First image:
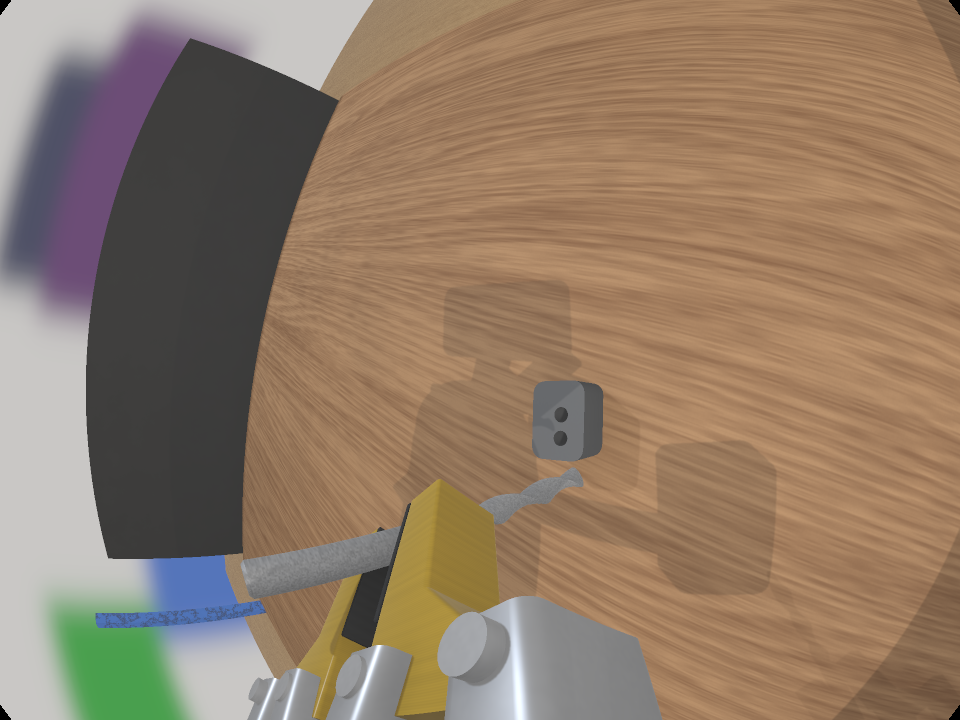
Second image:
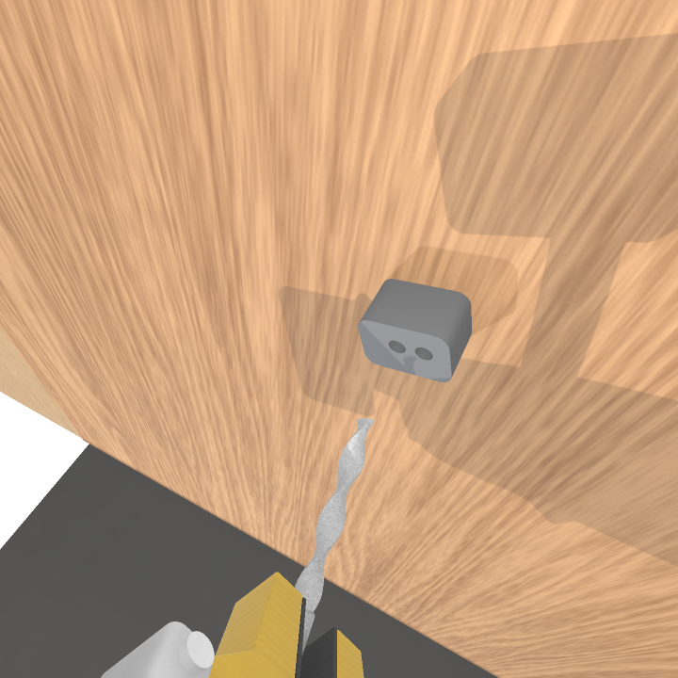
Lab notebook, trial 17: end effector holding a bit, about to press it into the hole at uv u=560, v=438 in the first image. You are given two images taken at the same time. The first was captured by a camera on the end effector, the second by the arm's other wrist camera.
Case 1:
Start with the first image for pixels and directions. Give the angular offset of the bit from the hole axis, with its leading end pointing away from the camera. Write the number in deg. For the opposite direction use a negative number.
-9.2
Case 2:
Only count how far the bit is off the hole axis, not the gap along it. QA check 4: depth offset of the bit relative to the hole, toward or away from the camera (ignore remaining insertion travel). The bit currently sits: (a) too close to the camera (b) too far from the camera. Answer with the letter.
a
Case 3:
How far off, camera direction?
24.4 mm too close to the camera.
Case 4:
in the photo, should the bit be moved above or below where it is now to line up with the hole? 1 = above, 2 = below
1
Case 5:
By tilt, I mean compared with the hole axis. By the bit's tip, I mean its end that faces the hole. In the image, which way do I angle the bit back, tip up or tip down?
Tip down
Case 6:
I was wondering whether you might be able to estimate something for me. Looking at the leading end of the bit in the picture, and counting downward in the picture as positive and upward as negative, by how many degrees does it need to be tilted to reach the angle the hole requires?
+4.0°
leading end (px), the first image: (577, 477)
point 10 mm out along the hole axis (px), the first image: (547, 440)
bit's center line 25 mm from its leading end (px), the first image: (504, 507)
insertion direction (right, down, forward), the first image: [0.65, 0.12, 0.76]
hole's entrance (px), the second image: (423, 353)
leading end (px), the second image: (365, 420)
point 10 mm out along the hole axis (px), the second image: (411, 379)
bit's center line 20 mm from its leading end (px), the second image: (336, 508)
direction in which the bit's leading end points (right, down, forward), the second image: [0.32, -0.82, 0.47]
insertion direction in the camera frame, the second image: [0.45, -0.72, 0.53]
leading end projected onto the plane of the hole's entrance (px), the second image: (434, 293)
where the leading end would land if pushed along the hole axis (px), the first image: (628, 457)
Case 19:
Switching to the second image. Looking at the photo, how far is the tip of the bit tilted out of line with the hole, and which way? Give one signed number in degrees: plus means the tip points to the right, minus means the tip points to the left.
-8.8°
